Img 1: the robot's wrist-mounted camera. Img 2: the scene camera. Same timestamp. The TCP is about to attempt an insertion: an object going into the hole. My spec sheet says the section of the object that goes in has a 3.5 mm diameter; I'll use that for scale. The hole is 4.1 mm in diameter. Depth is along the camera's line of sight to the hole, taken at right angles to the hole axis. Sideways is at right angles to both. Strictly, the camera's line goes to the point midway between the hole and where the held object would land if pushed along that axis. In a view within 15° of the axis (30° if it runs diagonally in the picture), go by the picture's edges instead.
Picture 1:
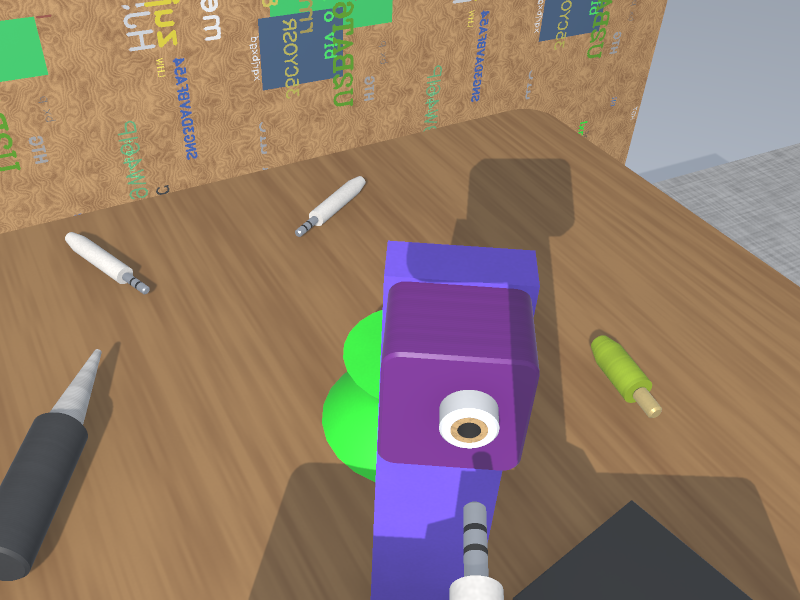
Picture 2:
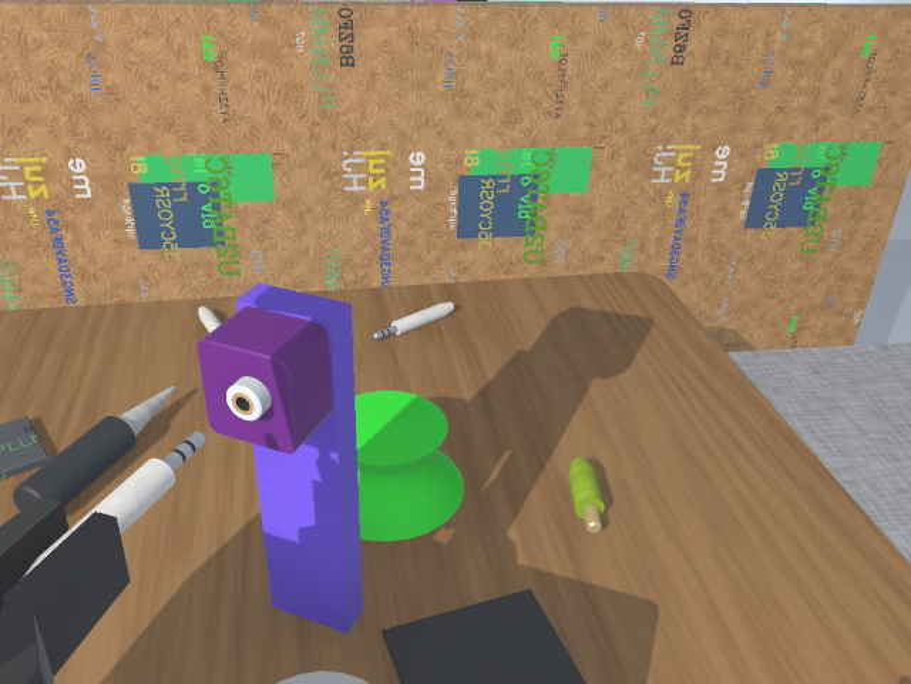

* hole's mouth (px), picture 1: (469, 430)
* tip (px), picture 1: (474, 506)
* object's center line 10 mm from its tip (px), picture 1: (475, 564)
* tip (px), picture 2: (200, 436)
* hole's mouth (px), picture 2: (242, 404)
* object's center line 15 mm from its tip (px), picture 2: (157, 475)
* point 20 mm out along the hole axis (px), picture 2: (192, 450)
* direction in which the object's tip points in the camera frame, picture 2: [0.37, -0.47, 0.80]
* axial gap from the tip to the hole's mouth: 17.0 mm
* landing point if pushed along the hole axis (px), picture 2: (243, 397)
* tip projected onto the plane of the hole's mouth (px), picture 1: (472, 422)
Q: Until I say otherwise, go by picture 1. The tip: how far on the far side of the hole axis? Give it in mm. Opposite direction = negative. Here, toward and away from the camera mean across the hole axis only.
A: -2.1
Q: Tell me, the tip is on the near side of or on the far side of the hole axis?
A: near side
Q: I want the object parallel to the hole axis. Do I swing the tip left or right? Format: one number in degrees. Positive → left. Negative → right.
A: 0
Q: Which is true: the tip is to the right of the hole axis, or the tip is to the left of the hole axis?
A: right
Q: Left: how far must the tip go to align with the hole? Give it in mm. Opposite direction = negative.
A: 0.6
